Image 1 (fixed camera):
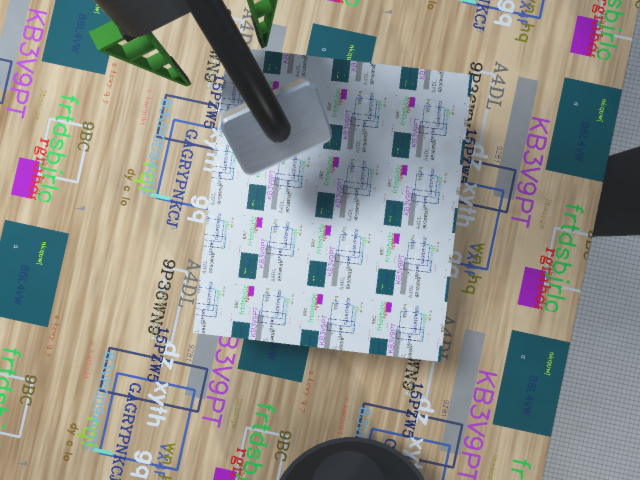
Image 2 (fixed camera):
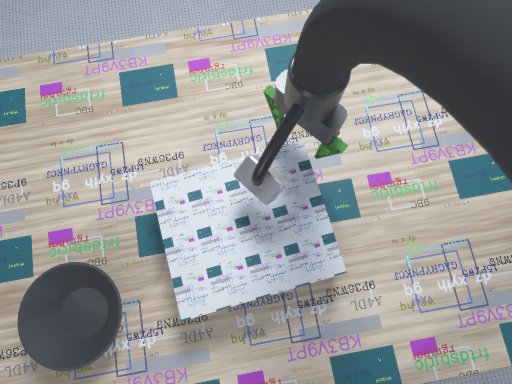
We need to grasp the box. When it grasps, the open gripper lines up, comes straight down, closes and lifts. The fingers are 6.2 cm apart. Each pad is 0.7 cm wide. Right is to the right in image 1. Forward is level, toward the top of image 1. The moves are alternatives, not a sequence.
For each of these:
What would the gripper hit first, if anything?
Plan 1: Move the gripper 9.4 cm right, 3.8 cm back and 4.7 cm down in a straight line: The box
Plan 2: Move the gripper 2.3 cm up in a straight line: Nothing
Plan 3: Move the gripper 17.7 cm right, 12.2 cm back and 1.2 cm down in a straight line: The box
